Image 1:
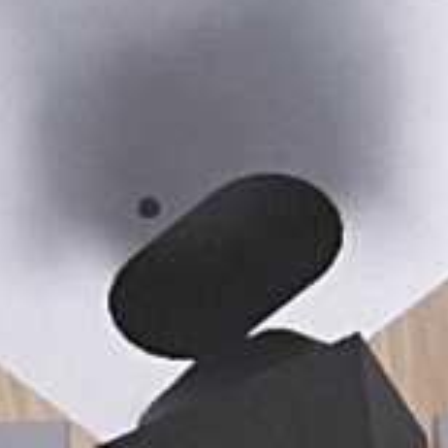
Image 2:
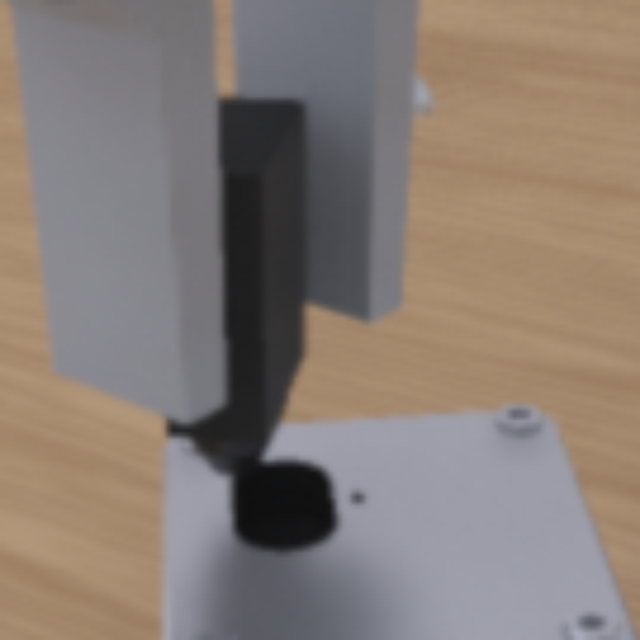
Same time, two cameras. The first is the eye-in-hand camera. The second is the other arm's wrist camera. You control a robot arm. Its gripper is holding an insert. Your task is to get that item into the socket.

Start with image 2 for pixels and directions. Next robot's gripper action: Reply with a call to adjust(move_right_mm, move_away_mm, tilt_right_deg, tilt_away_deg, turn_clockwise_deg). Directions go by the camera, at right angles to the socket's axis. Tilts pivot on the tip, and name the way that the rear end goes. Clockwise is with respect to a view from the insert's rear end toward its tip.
adjust(5.2, -2.5, -2, -1, -15)
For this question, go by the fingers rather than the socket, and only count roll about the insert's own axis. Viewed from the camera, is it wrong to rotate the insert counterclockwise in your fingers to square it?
Yes
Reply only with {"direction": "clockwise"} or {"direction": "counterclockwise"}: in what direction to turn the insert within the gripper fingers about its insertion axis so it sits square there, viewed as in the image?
{"direction": "clockwise"}
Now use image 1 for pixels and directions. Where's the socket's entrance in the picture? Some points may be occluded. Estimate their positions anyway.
(225, 269)
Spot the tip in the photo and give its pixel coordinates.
(248, 368)
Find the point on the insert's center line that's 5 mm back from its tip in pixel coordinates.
(250, 410)
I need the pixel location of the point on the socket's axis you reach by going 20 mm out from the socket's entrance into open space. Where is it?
(238, 440)
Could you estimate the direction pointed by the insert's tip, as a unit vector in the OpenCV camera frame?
[-0.03, -0.39, 0.92]
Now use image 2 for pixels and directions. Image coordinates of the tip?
(240, 455)
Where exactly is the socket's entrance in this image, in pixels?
(283, 503)
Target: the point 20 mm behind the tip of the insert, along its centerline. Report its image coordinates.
(236, 314)
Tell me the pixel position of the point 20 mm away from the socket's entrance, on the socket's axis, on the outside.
(277, 366)
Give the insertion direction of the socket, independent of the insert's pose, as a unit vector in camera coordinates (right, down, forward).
[0.07, 0.84, 0.54]
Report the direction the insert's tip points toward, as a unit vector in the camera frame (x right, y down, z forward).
[0.04, 0.85, 0.53]
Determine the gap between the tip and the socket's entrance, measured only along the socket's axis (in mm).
6.1
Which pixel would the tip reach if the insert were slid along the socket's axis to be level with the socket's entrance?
(242, 495)
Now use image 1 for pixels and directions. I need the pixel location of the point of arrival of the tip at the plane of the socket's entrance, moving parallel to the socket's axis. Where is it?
(244, 318)
